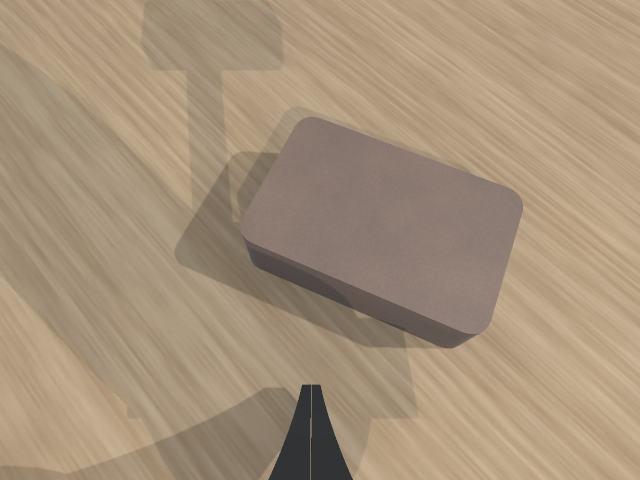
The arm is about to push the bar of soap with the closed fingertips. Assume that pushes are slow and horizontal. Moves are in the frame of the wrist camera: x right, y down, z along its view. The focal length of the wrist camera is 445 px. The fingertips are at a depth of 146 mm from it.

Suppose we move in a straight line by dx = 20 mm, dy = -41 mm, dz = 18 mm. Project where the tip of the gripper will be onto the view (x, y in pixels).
(366, 269)

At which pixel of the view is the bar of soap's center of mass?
(378, 229)

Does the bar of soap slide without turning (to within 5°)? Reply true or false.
true

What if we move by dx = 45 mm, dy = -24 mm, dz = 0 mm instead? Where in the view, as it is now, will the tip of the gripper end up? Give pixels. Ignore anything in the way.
(448, 326)
